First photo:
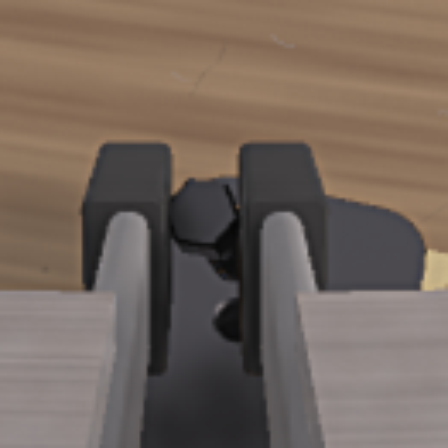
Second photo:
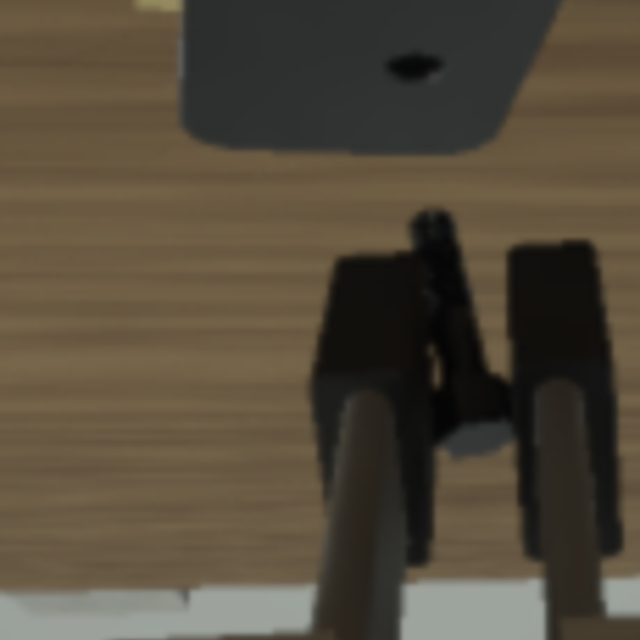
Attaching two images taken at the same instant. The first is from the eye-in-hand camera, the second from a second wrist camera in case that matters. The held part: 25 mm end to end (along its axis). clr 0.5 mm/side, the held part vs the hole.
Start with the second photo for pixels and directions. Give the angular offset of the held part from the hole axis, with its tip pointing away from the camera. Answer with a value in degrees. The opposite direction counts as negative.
12

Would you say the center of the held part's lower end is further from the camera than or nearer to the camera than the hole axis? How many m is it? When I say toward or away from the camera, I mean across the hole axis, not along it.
Further, 0.0007 m

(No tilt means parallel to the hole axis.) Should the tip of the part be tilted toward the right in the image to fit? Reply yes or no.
yes

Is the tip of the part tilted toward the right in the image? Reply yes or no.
no

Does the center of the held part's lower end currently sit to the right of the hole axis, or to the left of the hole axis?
Right

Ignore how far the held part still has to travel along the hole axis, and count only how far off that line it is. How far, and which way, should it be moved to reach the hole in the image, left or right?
1.0 mm left
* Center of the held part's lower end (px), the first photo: (233, 264)
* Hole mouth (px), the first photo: (237, 320)
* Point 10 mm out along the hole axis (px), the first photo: (239, 291)
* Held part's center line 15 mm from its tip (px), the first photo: (214, 235)
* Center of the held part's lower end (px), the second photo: (430, 221)
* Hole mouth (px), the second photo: (415, 69)
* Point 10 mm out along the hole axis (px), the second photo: (418, 155)
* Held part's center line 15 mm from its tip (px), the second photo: (458, 347)
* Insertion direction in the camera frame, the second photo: [-0.04, -0.94, 0.35]
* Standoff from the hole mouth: 0.0170 m
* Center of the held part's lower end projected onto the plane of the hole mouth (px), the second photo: (424, 71)
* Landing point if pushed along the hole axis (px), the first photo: (230, 315)
